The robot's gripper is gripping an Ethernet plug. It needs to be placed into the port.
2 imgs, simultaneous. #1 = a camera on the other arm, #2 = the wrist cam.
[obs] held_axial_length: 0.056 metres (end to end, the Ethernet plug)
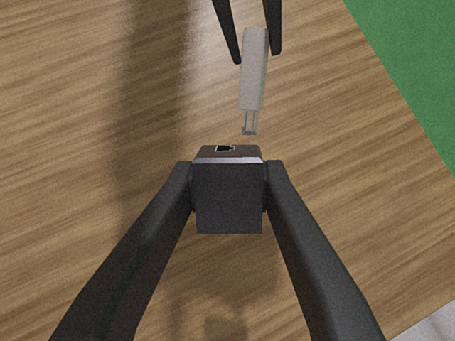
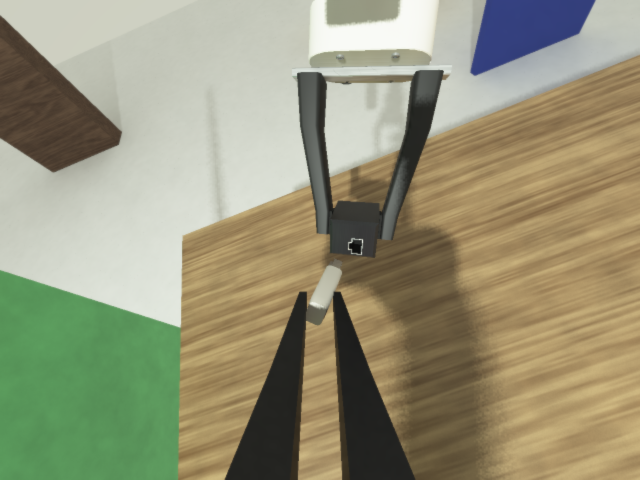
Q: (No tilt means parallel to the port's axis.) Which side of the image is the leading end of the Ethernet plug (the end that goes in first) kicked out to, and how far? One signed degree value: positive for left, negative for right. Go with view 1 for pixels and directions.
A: 5°
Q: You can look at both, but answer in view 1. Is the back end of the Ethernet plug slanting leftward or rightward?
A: It slants rightward.
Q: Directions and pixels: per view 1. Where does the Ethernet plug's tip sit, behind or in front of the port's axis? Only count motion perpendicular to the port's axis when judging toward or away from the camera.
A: Behind
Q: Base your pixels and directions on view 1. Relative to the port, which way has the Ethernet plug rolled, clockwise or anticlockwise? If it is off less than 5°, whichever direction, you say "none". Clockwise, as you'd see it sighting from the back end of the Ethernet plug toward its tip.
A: Clockwise
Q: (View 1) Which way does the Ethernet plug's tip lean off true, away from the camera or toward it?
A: Away
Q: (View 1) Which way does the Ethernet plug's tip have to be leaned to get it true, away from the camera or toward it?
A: Toward
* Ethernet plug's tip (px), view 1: (248, 133)
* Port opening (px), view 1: (223, 148)
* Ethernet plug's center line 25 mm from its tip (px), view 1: (252, 90)
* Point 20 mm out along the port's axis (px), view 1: (222, 112)
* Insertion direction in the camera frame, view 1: [0.02, 0.94, 0.35]
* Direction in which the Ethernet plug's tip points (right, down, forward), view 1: [-0.06, 0.92, 0.38]
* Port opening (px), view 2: (356, 246)
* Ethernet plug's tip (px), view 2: (336, 265)
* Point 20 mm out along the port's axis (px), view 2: (354, 260)
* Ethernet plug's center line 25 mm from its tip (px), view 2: (328, 284)
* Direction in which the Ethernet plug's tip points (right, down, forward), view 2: [0.28, -0.43, 0.86]
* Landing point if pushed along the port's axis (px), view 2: (337, 262)
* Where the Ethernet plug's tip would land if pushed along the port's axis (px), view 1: (248, 140)
